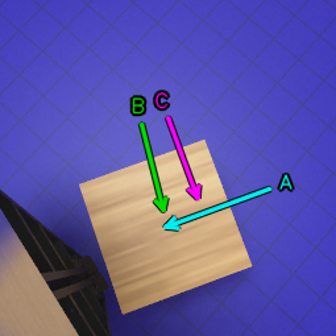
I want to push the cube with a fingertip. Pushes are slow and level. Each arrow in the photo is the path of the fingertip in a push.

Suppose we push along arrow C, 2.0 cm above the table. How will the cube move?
It slides, and turns clockwise by about 30° (seen from above).
